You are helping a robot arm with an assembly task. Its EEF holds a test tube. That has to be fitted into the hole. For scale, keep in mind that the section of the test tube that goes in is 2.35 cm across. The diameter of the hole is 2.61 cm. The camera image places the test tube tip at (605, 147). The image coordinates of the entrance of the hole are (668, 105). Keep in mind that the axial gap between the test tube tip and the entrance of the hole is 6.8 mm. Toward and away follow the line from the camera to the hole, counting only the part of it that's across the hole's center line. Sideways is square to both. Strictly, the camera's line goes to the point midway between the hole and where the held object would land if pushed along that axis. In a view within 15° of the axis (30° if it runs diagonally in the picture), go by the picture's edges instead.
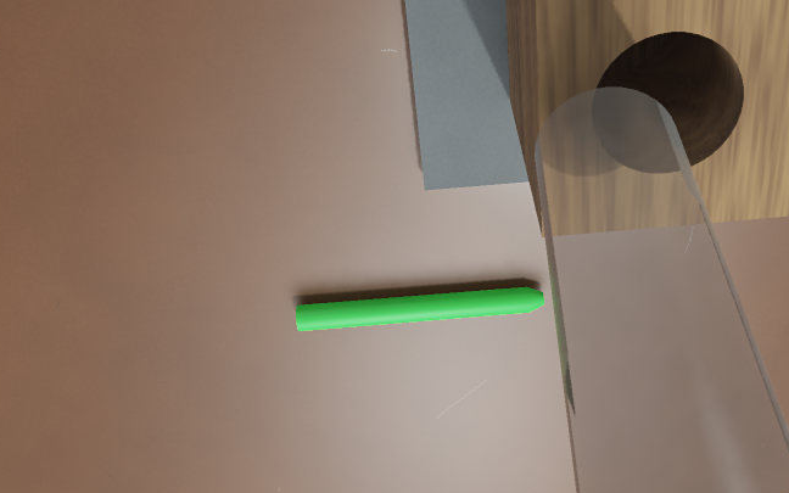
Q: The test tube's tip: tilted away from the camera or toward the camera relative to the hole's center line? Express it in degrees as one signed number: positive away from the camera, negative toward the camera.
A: -3

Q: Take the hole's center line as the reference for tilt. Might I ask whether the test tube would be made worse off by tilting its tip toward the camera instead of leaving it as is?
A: Yes

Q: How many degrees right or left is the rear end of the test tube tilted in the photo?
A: 5° left.

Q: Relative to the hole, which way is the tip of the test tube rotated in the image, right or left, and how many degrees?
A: Right, 5 degrees
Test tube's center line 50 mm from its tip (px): (658, 366)
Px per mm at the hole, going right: 6.1
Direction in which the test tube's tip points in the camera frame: [-0.03, -0.60, 0.80]
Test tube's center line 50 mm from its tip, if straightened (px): (683, 338)
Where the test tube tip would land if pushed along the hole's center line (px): (598, 130)
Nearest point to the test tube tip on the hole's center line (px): (678, 122)
